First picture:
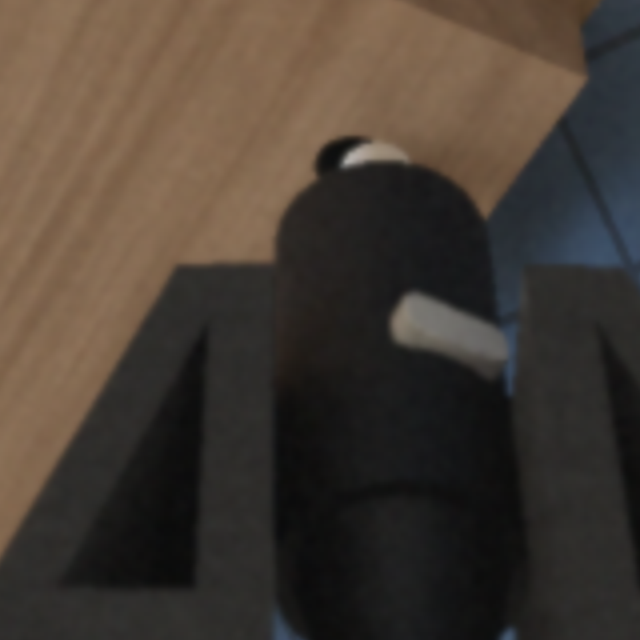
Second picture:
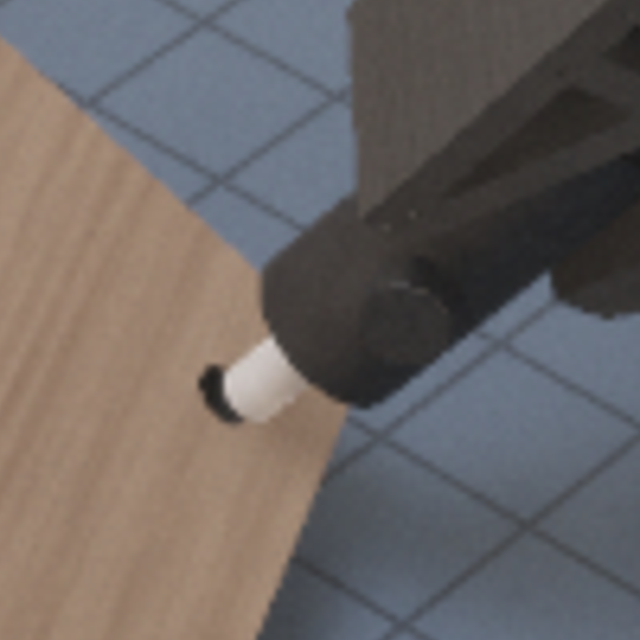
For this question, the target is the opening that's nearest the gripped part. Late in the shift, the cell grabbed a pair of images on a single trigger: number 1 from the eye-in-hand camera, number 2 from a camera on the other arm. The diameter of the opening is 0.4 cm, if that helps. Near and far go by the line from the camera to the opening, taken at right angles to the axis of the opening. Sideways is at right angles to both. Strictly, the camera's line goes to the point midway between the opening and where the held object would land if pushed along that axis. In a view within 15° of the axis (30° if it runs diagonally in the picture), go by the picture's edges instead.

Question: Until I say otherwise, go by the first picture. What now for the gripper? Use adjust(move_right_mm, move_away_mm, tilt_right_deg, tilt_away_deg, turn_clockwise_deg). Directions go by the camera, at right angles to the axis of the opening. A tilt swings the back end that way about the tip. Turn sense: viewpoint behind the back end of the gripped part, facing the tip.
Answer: adjust(-1.3, 0.0, -1, 7, 0)
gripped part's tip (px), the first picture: [376, 171]
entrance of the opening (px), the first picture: [351, 165]
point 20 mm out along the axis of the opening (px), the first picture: [359, 435]
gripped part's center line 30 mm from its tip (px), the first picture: [400, 550]
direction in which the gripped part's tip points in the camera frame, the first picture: [0.01, -0.55, 0.83]
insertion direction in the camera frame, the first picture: [0.02, -0.64, 0.76]
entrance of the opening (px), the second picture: [224, 395]
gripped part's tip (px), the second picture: [246, 396]
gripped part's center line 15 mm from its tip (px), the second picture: [414, 258]
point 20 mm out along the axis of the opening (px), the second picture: [454, 241]
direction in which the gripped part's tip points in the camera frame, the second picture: [-0.58, 0.44, 0.69]
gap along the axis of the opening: 0.5 mm
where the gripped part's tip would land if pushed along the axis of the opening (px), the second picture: [240, 400]
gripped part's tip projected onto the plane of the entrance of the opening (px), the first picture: [376, 164]

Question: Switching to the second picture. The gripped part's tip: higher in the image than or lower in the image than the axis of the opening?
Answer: lower

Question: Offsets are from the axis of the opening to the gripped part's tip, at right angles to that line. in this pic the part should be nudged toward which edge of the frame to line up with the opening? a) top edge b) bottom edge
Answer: a
